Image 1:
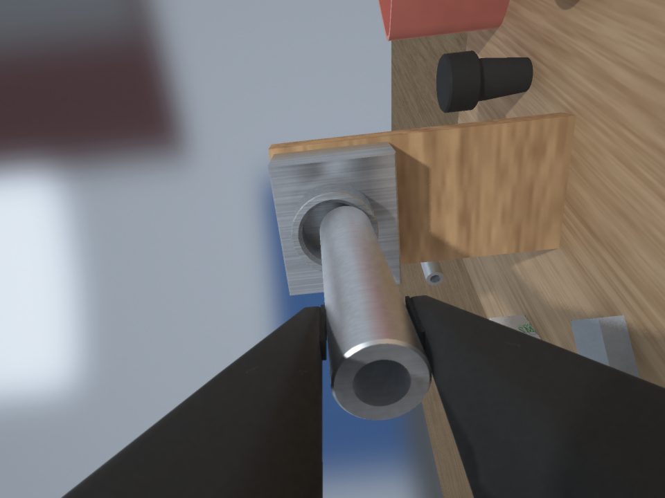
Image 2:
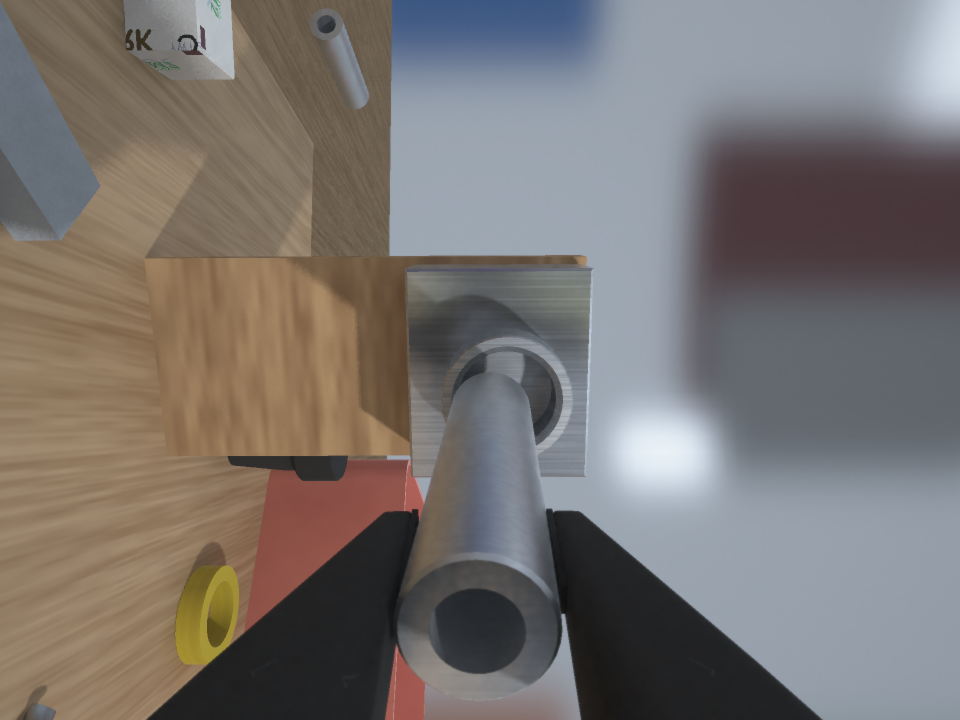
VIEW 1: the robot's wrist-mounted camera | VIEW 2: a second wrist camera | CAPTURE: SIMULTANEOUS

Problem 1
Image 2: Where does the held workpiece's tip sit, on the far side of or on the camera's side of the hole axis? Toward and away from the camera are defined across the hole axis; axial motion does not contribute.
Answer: far side

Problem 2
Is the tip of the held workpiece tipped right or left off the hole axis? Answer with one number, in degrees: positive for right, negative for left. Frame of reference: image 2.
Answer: 2.0

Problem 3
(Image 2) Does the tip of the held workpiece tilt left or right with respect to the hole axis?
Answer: right
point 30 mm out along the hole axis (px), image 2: [513, 442]
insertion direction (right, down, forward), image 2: [0.00, -0.20, 0.98]
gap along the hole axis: 2 mm
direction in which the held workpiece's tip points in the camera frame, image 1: [-0.05, -0.39, 0.92]
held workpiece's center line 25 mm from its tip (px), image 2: [488, 448]
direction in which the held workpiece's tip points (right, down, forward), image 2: [0.04, -0.22, 0.97]
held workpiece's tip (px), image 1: [345, 231]
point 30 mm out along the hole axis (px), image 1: [337, 272]
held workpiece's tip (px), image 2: [490, 410]
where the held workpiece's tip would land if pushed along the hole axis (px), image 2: [490, 408]
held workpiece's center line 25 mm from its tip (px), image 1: [352, 259]
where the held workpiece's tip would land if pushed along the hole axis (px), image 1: [345, 229]
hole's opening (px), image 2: [507, 401]

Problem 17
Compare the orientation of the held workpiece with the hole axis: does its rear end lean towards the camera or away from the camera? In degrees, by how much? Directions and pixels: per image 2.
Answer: 0.9° away
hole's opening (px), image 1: [335, 234]

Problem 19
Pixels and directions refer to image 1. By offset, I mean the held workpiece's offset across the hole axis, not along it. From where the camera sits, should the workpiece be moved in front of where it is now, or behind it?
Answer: behind
